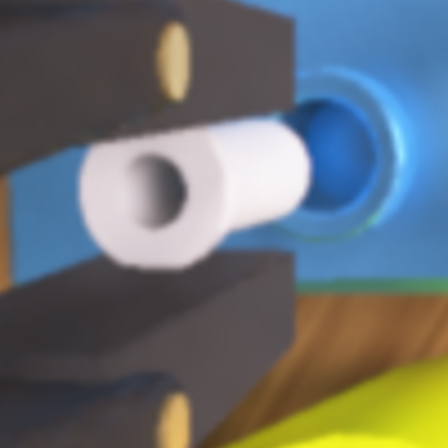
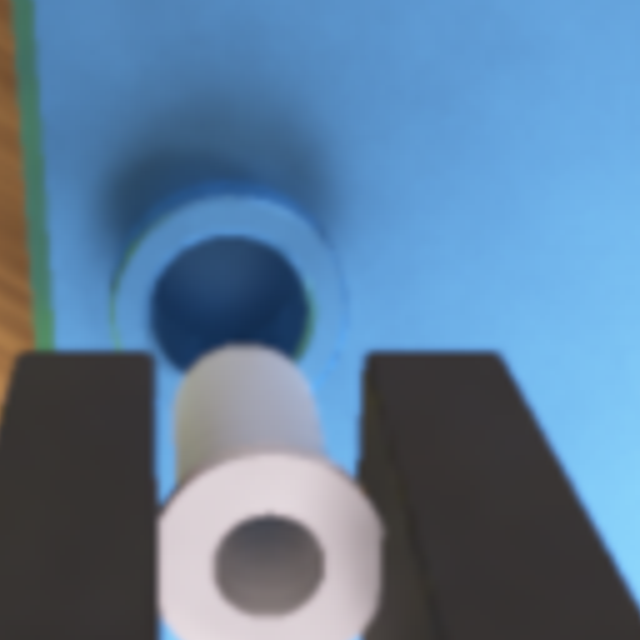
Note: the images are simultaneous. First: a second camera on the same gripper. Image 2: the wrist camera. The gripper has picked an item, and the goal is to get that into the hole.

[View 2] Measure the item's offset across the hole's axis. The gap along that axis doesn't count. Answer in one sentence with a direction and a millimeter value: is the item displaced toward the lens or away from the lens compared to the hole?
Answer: It is displaced 1 mm away from the lens.
